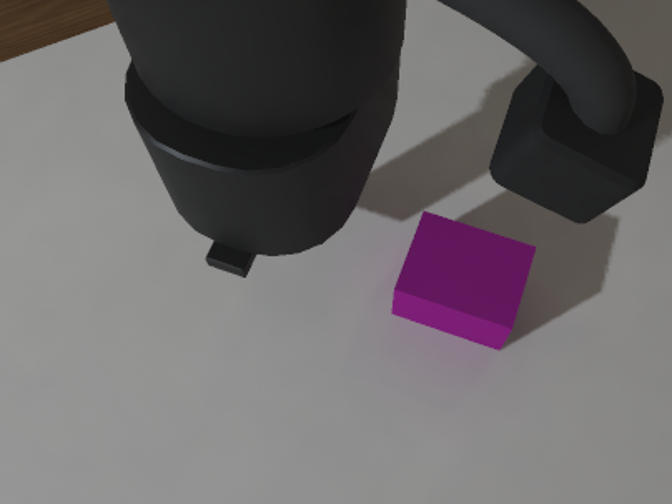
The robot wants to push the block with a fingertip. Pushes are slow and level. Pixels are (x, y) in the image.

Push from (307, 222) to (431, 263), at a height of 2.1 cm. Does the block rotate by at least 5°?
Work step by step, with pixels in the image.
In the image, it goes mostly right.
The center of mass is at (461, 281). Projected to the push's height, it's at (464, 274).
The push's line passes through the center of mass.
Pushing right, through the center of mass, slides it with almost no turn.
Answer: No
